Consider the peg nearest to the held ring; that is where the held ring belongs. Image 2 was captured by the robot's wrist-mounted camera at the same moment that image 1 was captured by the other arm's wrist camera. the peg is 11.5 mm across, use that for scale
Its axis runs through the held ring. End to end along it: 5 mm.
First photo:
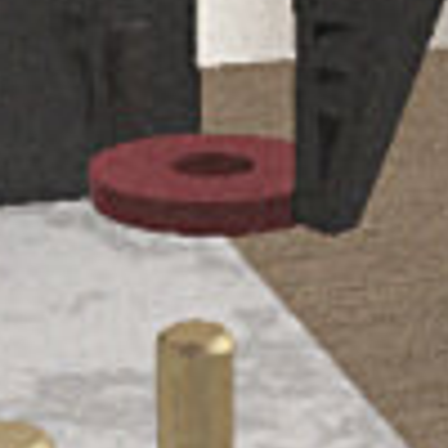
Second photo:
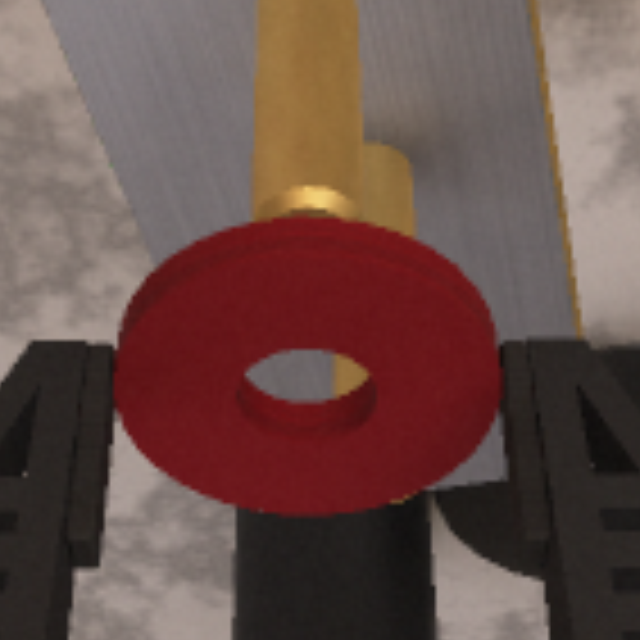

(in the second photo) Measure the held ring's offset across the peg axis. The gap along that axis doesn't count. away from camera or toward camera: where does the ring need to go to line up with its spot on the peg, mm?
away from camera, 3 mm
